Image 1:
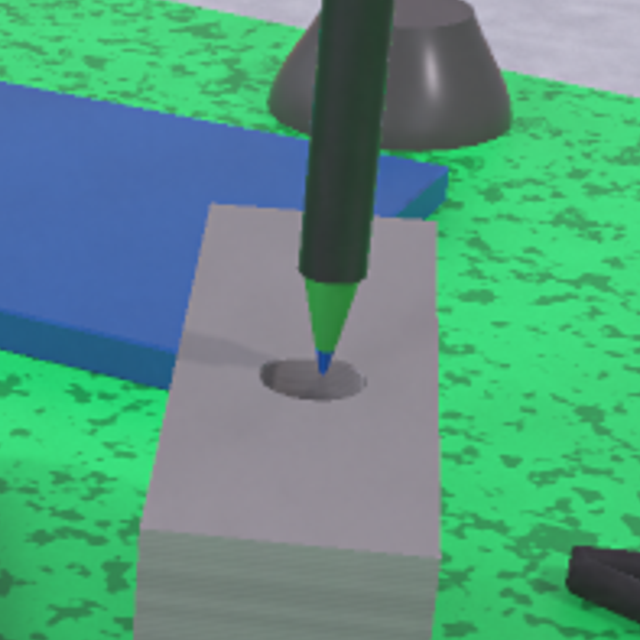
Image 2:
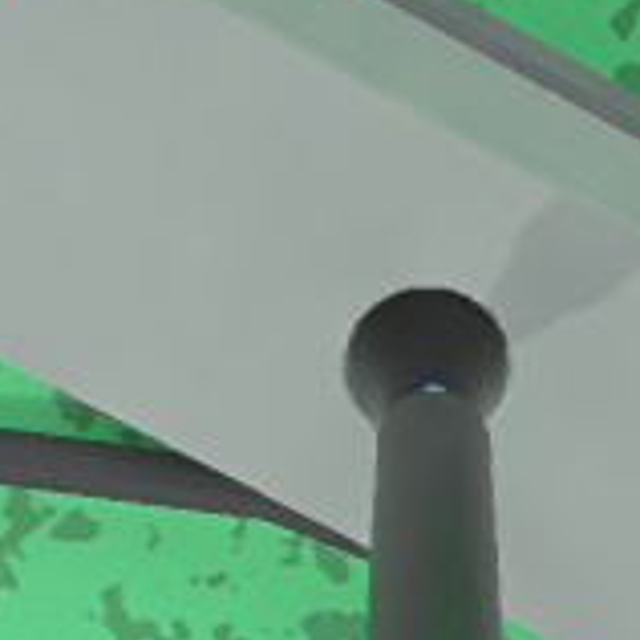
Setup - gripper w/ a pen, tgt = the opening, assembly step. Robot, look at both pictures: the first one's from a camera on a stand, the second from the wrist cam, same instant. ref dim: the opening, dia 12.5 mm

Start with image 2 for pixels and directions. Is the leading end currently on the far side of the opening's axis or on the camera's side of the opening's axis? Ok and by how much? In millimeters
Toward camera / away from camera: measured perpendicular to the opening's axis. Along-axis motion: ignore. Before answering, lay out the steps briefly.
Image 2: leading end at (433, 388), opening at (427, 367)
Image 1: leading end at (322, 373), opening at (312, 377)
Let g be the gap along the axis, d the offset away from image 2's camera, and s the offset to the right in image 2
s ≈ 0.5 mm
In image 2 it looks 1.5 mm out along the axis: 0.3 g + 0.95 d = 1.5
In image 1 it looks 0.6 mm out along the axis: 0.91 g + 0.2 d + 0.36 s = 0.6
Solving: g = 0.1 mm, d = 1.5 mm
Answer: Far side, 1.5 mm

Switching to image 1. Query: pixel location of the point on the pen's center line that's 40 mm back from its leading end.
(353, 52)

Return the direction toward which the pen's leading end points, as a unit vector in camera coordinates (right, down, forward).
[-0.02, 0.90, 0.44]

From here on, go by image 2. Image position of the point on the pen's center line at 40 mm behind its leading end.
(433, 588)

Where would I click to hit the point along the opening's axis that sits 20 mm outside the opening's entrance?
(427, 455)

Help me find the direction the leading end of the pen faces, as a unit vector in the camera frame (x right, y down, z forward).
[0.01, -0.33, 0.94]

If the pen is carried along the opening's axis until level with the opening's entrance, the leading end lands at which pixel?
(433, 387)

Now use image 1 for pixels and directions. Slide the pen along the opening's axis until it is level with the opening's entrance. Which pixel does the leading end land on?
(322, 374)
